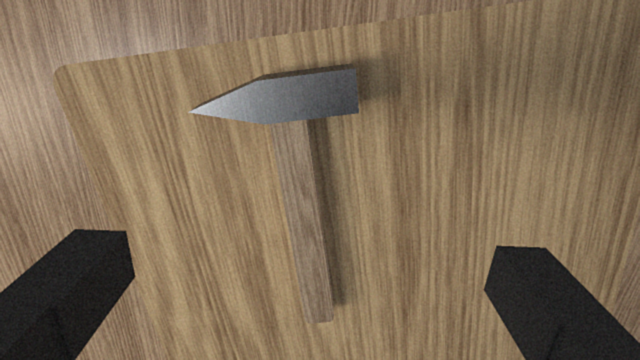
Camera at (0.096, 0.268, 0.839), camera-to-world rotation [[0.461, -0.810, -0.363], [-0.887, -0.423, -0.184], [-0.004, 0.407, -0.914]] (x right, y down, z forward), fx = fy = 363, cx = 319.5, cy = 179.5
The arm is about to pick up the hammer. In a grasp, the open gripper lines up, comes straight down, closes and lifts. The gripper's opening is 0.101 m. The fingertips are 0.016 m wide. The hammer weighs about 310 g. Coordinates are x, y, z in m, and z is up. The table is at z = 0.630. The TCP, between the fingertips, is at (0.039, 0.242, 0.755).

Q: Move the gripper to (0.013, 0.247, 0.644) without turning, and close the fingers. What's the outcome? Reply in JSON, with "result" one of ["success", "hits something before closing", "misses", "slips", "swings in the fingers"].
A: {"result": "success"}
